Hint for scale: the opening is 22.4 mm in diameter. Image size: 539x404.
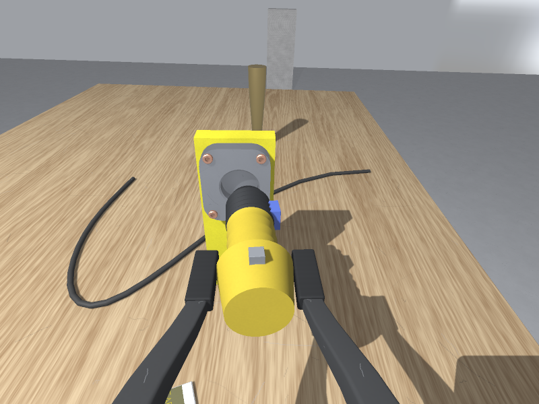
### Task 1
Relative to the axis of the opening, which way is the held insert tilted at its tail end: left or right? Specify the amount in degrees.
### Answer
3.9 degrees right
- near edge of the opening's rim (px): (240, 171)
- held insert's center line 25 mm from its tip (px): (250, 225)
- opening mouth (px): (239, 187)
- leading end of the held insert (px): (247, 200)
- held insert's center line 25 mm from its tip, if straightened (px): (246, 228)
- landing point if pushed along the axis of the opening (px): (248, 187)
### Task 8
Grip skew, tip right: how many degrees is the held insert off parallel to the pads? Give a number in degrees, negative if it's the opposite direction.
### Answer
-4.2
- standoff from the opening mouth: 13.9 mm
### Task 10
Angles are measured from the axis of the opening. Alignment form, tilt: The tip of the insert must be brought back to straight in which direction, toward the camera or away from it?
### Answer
The tip must be brought back 4.1° toward the camera.
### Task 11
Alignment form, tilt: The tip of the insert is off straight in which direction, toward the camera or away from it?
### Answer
The tip is off straight by 4.1° away from the camera.
